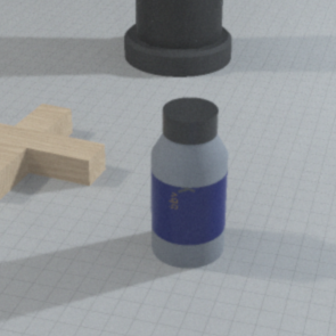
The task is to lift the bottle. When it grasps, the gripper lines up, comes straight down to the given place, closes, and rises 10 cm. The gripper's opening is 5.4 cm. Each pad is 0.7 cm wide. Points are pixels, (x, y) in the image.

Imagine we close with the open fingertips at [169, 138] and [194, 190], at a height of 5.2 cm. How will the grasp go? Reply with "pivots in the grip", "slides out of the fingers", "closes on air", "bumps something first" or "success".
success
